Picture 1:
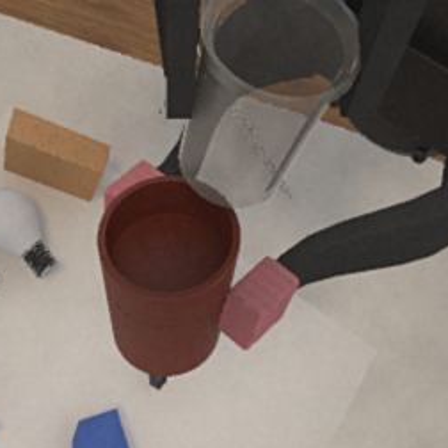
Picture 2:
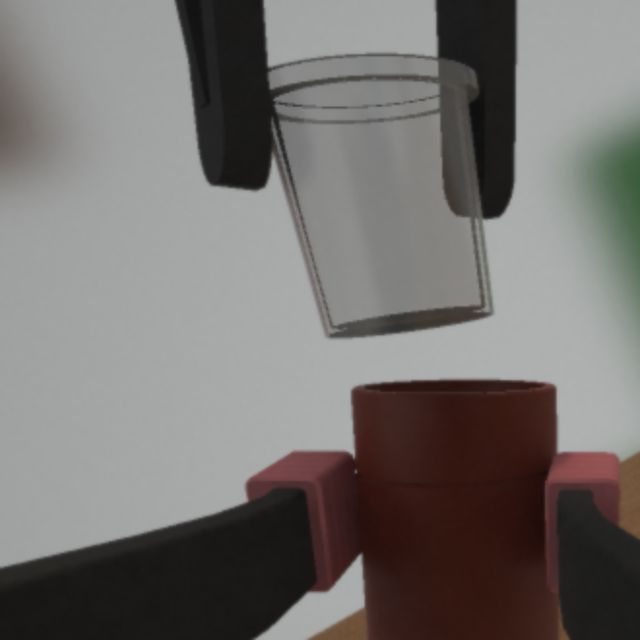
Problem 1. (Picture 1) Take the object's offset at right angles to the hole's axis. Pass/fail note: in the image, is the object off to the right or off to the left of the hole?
Off to the right
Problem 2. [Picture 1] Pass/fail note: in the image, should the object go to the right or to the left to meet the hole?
To the left
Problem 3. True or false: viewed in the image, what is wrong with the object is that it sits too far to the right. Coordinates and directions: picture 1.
True
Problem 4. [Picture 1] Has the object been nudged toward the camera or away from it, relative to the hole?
Away from it
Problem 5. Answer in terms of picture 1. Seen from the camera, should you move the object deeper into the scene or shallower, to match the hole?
Shallower
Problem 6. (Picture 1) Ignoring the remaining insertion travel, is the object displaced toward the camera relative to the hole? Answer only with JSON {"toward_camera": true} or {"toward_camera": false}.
{"toward_camera": false}
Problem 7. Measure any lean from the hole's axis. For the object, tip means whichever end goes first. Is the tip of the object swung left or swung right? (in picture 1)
It's swung left.
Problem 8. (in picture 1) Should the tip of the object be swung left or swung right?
It should be swung right.
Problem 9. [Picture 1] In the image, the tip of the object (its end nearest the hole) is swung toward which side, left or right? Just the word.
left
